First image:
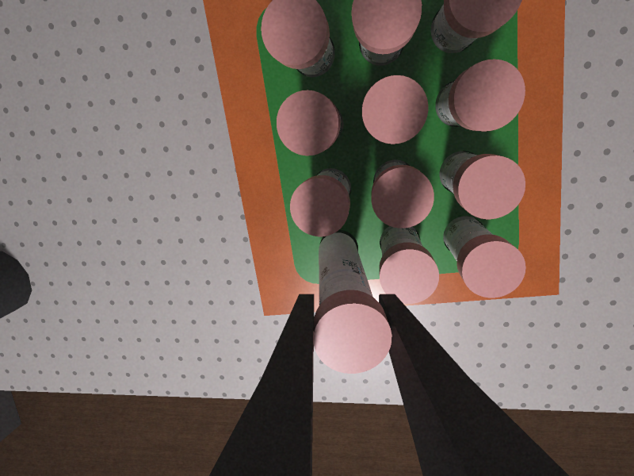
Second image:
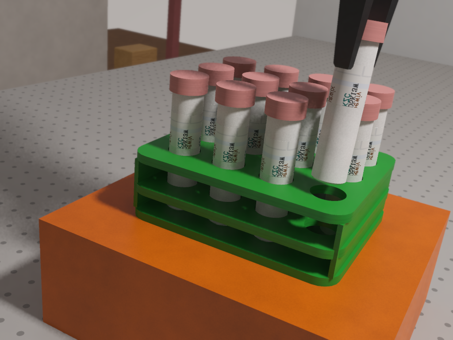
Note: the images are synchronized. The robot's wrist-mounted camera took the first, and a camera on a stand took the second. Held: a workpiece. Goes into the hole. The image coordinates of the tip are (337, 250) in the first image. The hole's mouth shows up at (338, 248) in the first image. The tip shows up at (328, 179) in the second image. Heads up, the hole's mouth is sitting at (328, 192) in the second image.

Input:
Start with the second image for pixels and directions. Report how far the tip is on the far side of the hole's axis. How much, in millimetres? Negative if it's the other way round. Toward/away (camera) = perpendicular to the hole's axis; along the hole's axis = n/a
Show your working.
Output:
The second image: tip at (328, 179), hole at (328, 192)
The first image: tip at (337, 250), hole at (338, 248)
Let g be the gap along the axis, d the offset away from the second image's camera, and s the offset to the right in the second image
s ≈ -1.3 mm
In the second image it looks 7.4 mm out along the axis: 0.92 g + 0.4 d = 7.4
In the first image it looks -0.3 mm across the axis (right is positive): 0.81 d + 0.59 s = -0.3
Solving: g = 7.8 mm, d = 0.6 mm
So: 0.6
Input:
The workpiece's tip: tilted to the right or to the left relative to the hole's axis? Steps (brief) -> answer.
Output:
Tip at (328, 179)
50 mm back along its center line: (348, 90)
If it were straight, that would be at (343, 92)
The difference has a component of 4.5 px to the right
At about 1.93 px/mm, that's 4.5 / 1.93 = 2.3 mm
Its tail end leans asin(2.3 / 50) = 3° that way, so its tip points to the left
So: Left
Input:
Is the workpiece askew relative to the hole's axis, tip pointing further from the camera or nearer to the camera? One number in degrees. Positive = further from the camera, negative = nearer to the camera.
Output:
-7
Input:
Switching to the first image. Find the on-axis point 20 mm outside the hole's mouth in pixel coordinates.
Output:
(335, 260)
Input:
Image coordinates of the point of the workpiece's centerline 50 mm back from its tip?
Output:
(344, 289)
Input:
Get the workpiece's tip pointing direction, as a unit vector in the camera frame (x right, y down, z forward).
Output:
[0.00, -0.27, 0.96]
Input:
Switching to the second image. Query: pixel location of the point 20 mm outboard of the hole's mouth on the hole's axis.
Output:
(334, 159)
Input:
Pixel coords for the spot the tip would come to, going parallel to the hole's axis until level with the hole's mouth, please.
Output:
(325, 191)
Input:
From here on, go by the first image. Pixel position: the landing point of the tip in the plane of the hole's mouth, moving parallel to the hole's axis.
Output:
(338, 246)
